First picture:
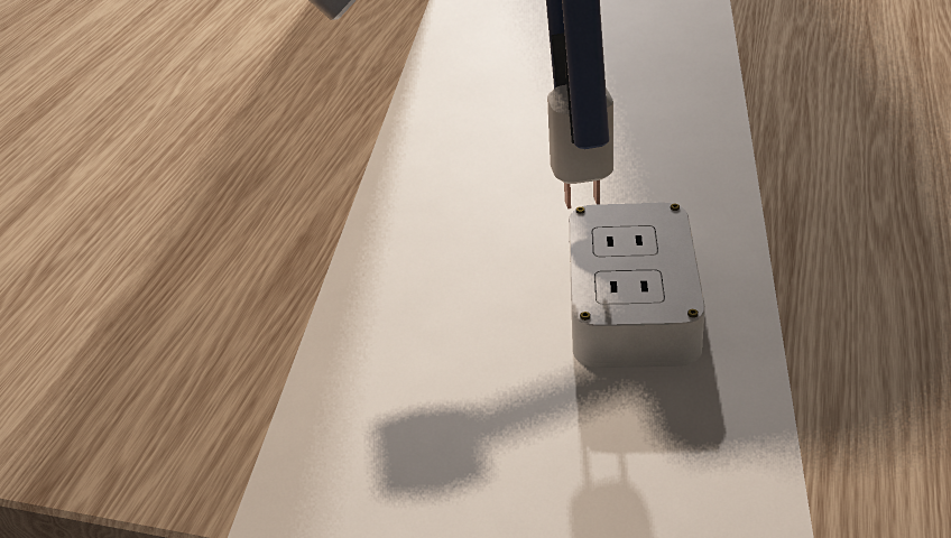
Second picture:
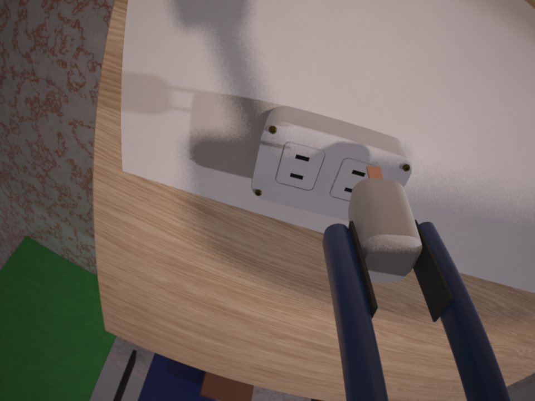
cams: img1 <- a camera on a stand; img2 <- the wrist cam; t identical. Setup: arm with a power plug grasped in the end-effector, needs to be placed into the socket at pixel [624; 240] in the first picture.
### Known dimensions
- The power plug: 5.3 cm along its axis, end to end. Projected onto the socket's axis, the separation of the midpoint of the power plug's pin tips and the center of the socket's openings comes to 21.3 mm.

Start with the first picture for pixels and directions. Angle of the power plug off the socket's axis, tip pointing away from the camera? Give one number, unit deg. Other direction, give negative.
-1
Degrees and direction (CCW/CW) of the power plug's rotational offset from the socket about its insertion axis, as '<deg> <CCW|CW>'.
11 CCW
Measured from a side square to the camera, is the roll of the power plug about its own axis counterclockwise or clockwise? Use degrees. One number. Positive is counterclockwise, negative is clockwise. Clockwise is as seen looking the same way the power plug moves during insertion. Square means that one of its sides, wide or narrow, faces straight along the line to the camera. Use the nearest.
12
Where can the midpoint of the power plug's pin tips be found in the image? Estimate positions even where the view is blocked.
(582, 203)
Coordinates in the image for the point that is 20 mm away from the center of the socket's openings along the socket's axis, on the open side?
(624, 203)
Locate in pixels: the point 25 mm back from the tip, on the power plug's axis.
(581, 153)
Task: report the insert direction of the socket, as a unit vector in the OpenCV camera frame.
[0.07, 0.79, 0.60]
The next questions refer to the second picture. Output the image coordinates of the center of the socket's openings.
(354, 182)
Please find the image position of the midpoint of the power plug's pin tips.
(370, 178)
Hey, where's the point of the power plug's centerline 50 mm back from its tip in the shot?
(386, 259)
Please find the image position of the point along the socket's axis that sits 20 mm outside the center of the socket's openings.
(357, 204)
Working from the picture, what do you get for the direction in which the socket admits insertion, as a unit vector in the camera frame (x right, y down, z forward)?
[0.15, -0.63, 0.76]
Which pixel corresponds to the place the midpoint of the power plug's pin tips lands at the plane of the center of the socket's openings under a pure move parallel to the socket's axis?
(365, 155)
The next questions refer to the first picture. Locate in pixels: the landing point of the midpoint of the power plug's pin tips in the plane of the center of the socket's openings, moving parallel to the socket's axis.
(583, 243)
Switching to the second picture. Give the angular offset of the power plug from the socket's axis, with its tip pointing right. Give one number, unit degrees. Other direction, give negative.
-1
